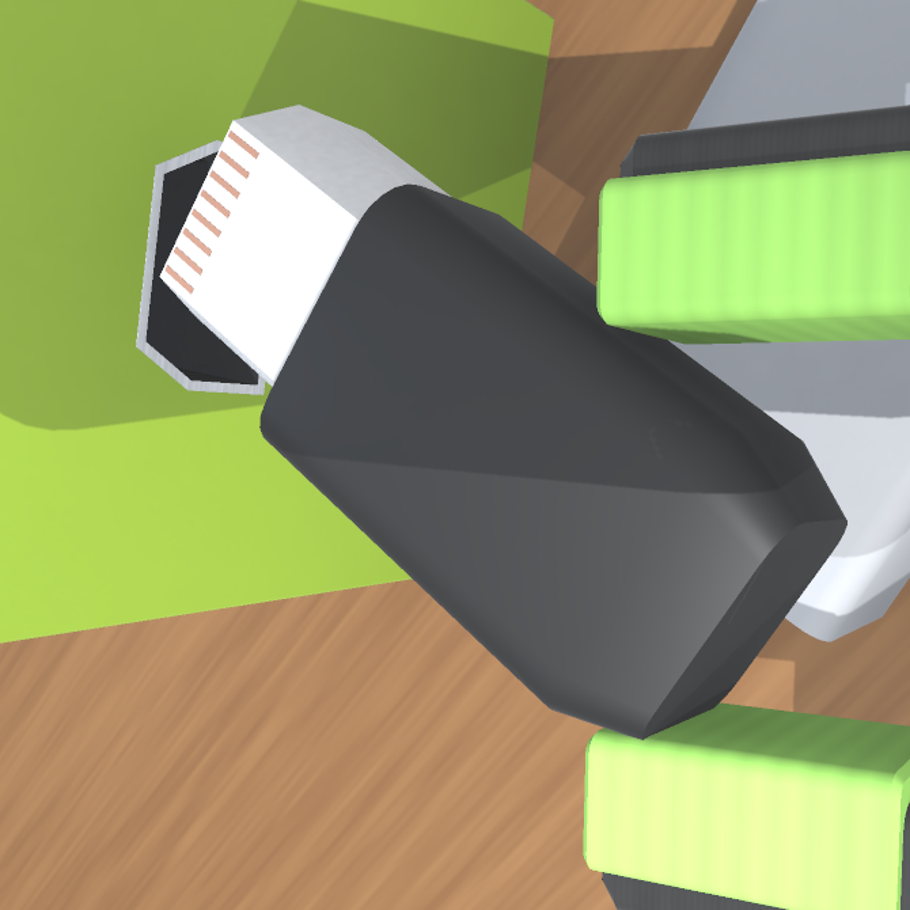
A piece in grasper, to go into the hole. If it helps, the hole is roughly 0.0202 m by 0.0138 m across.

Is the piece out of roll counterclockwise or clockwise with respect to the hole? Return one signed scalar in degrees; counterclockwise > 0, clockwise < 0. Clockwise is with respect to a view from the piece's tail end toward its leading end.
-1.0
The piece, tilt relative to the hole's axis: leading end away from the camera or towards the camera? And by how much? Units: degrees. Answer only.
away, 2.7 degrees
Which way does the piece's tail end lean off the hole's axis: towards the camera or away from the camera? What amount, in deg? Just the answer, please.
towards, 2.7 degrees
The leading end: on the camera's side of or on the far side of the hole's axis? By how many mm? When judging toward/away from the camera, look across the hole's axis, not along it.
camera's side, 5.4 mm
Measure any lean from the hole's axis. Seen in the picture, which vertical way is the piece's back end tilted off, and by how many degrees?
Down, 24.5°
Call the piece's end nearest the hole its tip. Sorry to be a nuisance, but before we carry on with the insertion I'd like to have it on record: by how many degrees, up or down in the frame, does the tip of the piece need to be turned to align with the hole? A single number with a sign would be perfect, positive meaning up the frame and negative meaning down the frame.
-24.5°
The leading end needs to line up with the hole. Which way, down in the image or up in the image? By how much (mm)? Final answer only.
down, 5.0 mm
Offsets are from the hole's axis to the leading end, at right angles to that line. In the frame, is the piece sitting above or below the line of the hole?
Above
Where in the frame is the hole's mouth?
(215, 269)
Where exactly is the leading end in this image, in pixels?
(255, 215)
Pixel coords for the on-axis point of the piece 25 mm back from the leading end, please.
(460, 387)
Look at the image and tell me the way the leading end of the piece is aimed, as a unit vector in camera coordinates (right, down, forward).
[-0.71, -0.60, 0.36]
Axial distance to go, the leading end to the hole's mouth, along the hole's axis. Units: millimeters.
9.5 mm
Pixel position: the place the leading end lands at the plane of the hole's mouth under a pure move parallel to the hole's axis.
(172, 204)
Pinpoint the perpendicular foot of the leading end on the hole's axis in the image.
(296, 282)
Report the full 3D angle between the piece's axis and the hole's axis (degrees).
24.7 degrees
